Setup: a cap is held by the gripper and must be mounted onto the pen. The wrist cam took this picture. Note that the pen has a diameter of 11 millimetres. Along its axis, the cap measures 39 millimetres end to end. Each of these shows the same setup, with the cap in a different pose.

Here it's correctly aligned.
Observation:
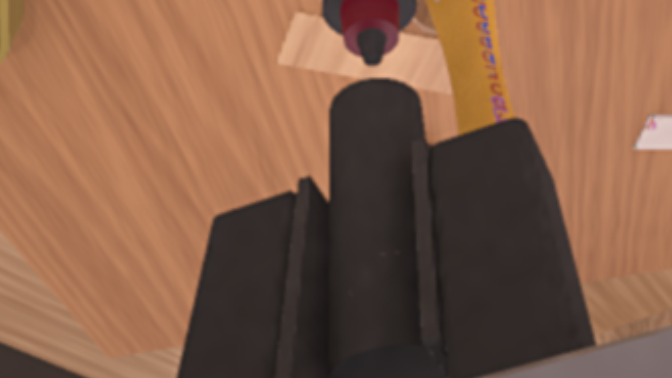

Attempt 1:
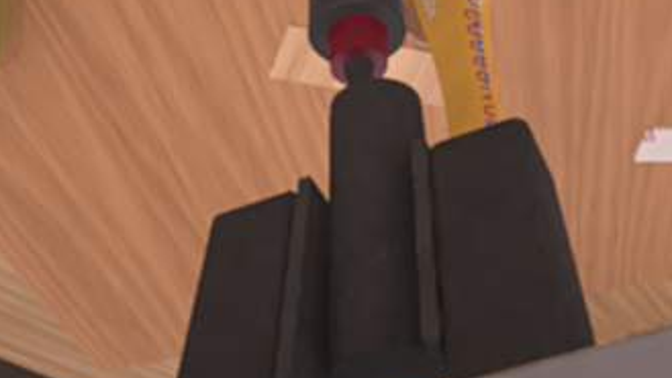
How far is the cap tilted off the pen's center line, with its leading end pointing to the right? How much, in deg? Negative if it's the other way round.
0
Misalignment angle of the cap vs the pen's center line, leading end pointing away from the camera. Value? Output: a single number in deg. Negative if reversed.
0
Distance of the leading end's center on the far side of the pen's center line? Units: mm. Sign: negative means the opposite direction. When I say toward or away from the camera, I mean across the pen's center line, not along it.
-1.0
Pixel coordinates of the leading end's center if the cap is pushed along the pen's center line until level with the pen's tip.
(374, 84)

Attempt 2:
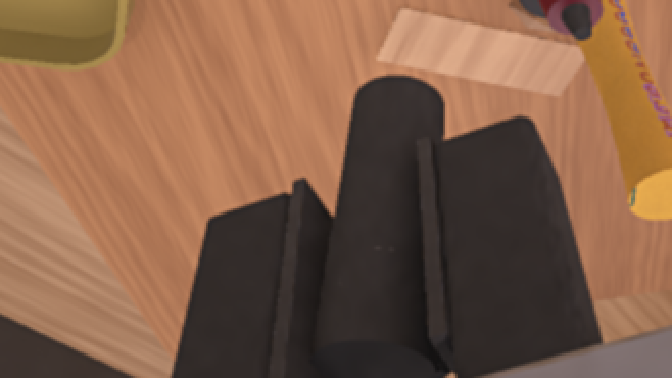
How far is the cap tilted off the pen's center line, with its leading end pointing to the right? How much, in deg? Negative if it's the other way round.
8
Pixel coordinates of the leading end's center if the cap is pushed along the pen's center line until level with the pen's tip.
(395, 62)

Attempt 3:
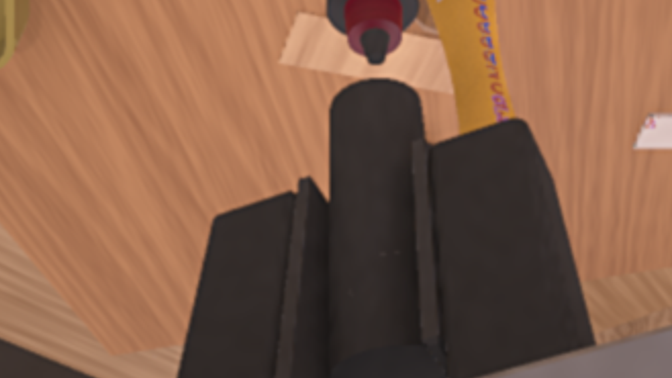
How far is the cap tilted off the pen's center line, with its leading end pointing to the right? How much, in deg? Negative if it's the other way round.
0
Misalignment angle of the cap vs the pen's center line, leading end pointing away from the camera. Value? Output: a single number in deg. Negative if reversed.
0
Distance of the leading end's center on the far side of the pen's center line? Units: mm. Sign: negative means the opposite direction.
-1.9
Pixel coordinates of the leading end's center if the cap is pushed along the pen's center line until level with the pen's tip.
(372, 51)

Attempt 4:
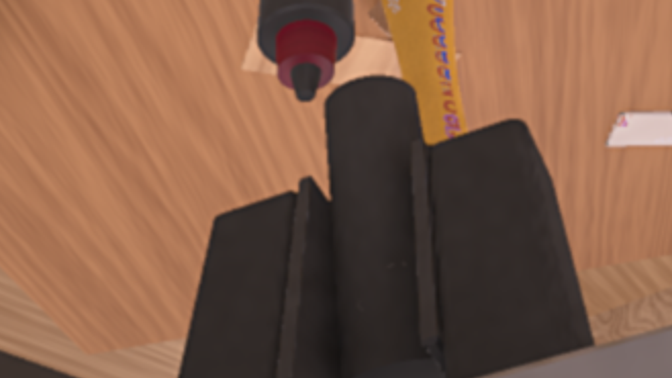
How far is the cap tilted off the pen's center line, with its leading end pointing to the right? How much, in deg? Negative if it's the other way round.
-3
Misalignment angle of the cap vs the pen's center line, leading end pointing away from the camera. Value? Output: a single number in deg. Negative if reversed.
-5
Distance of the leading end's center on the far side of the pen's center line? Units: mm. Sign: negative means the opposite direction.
-4.8
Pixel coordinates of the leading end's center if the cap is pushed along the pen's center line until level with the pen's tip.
(368, 73)

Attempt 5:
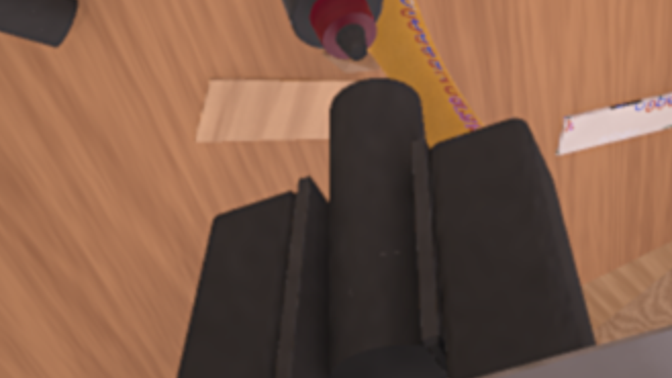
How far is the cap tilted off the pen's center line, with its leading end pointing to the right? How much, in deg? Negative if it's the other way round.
17
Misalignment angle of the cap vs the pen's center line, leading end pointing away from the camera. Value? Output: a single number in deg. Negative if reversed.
-2
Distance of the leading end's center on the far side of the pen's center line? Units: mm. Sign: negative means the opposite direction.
2.3
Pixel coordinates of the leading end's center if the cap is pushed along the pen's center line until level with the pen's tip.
(356, 65)

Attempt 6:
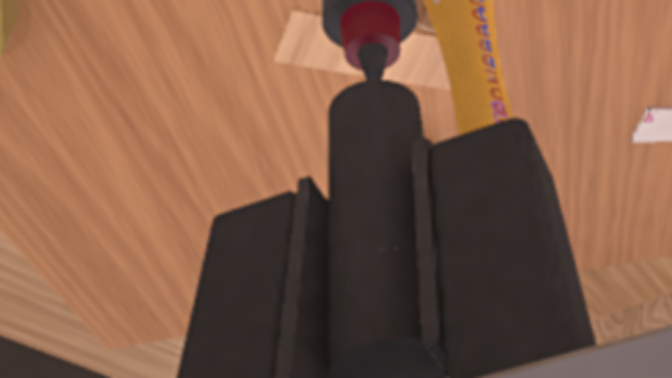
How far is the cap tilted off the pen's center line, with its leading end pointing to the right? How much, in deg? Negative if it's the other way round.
0
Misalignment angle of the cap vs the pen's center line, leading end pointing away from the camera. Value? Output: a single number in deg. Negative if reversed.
4
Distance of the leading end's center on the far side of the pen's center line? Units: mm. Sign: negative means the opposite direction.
-0.4
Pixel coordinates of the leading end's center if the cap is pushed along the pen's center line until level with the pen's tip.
(371, 73)
